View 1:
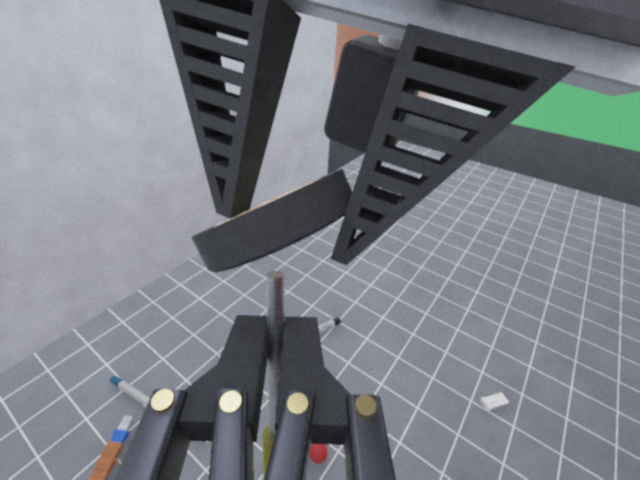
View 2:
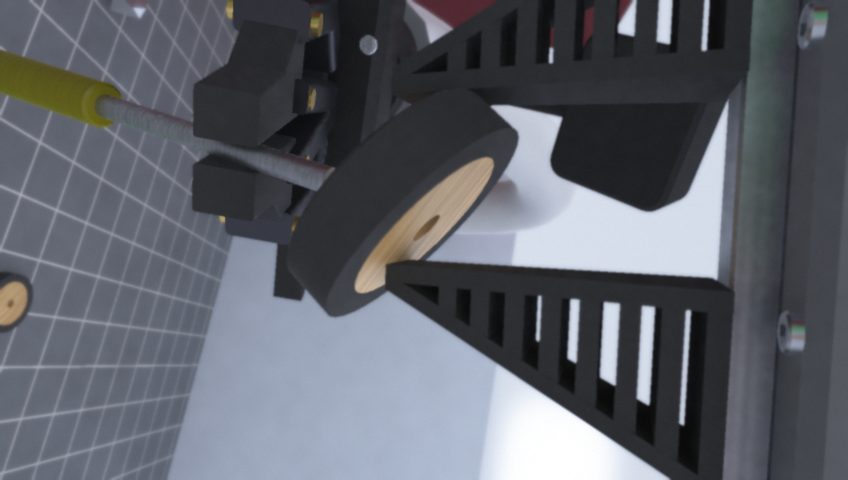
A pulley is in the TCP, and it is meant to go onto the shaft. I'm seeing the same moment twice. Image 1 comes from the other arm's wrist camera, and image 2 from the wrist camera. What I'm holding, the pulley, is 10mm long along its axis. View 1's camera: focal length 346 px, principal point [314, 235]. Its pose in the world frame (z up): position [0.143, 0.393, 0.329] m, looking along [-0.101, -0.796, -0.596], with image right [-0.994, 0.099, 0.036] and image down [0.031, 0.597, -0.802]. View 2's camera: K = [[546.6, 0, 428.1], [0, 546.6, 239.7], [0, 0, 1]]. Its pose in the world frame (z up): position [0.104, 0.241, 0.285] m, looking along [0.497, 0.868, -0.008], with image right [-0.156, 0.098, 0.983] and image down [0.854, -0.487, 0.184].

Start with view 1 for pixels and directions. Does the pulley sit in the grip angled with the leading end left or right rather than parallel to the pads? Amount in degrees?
right, 42°

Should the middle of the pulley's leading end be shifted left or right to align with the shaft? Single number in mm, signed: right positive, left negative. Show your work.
Leading end at [283, 235], shaft at [275, 274]
Gap along the axis ≈ 10.8 mm
Pushed straight on, it lands at [283, 274]
Its miss has a component of 8.5 px right
Scale that way ≈ 3.78 px/mm
Offset = 8.5 / 3.78 = 2.2 mm
Final answer: -2.2

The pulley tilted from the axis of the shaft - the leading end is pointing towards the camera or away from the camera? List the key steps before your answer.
If it were straight, the pulley would be seen about 73° from end-on
It's seen about 83° from end-on
Its rear end leans 83 - 73 = 10° away from the camera, so its leading end points towards the camera
Final answer: towards

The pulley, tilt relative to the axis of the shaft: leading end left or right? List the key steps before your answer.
Leading end at [283, 235]
10 mm back along its center line: [267, 199]
If it were straight, that would be at [283, 197]
The difference has a component of 16.7 px left
At about 4.02 px/mm, that's 16.7 / 4.02 = 4.2 mm
Its rear end leans asin(4.2 / 10) = 25° that way, so its leading end points right
Final answer: right
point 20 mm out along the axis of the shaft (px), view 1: [274, 200]
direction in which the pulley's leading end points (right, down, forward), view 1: [0.41, 0.90, 0.16]
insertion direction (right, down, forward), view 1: [-0.02, 0.95, 0.30]
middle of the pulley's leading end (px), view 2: [386, 187]
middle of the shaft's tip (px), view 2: [330, 181]
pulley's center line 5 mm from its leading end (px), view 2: [407, 208]
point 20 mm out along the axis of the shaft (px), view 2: [436, 216]
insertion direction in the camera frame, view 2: [-0.90, -0.31, 0.31]
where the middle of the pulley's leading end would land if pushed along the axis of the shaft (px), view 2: [330, 168]

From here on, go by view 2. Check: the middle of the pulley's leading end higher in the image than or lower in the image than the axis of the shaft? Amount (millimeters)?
higher, 2.0 mm
